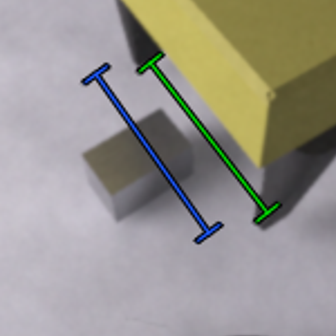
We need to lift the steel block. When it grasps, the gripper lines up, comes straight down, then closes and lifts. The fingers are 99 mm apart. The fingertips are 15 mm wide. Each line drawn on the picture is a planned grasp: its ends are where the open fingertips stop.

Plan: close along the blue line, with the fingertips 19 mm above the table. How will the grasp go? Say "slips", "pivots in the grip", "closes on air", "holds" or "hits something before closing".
holds
